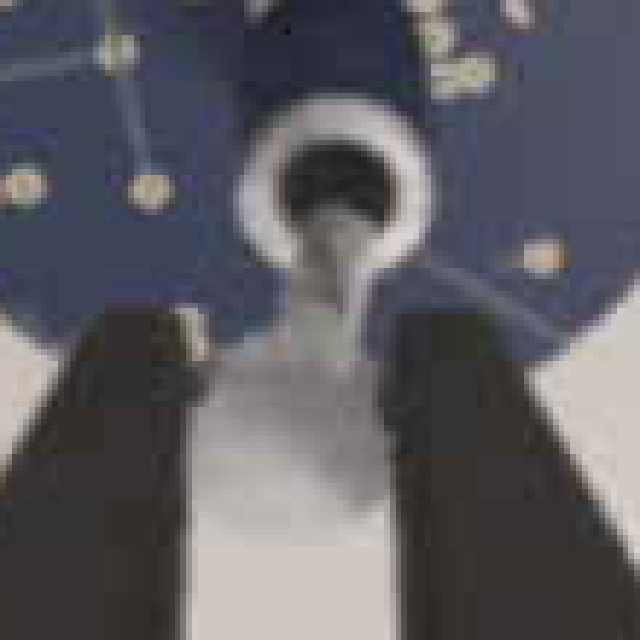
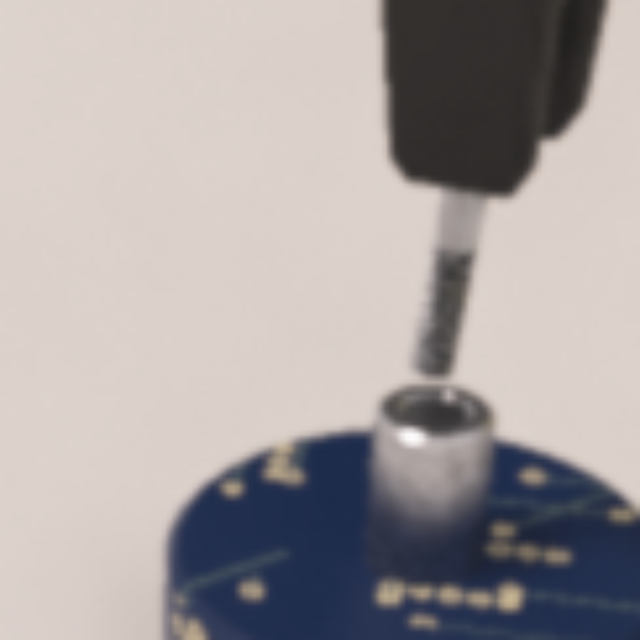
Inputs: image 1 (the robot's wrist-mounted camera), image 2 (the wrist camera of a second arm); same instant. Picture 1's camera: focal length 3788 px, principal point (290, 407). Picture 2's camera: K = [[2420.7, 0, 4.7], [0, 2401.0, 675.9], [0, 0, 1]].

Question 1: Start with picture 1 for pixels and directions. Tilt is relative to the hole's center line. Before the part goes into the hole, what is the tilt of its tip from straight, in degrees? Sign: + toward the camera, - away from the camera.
-4°

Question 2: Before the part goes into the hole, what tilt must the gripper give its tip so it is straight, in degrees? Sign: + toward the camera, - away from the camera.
+4°
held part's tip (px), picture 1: (336, 241)
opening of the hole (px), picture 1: (336, 195)
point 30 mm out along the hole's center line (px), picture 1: (346, 632)
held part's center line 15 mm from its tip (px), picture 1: (295, 419)
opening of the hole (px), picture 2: (435, 409)
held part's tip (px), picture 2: (430, 371)
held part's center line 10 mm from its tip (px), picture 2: (458, 226)
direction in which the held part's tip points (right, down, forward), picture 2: [-0.08, 0.85, 0.53]
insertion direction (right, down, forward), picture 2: [0.02, 0.81, 0.58]
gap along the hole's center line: 3 mm
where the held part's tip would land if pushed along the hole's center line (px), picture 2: (427, 407)
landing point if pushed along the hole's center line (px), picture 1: (335, 208)
